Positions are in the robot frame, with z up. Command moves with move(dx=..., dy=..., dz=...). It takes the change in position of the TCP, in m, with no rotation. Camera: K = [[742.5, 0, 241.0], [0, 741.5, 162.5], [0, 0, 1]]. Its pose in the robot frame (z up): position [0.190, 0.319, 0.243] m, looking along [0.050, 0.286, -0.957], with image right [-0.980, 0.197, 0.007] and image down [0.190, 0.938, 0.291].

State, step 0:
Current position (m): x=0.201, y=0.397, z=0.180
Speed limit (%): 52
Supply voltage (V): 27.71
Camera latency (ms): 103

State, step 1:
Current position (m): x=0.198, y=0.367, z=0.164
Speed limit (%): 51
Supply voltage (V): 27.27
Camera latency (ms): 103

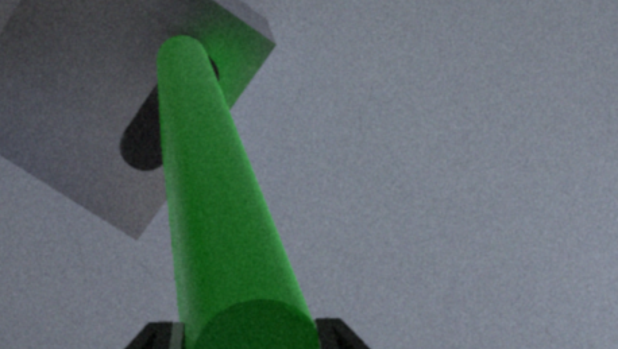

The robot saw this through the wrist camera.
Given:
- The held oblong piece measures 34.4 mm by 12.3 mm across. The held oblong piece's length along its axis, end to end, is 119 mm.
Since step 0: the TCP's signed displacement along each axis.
x=-0.003, y=-0.030, z=-0.016
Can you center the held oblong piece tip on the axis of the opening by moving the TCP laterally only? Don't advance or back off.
move(dx=0.004, dy=0.002, dz=0.000)
